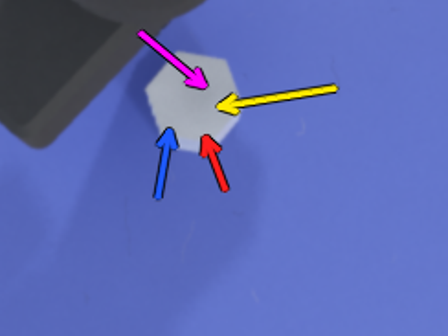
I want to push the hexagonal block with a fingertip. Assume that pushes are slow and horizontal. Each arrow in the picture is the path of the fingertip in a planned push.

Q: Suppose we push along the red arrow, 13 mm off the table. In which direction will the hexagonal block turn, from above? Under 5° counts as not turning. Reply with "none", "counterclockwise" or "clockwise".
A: none
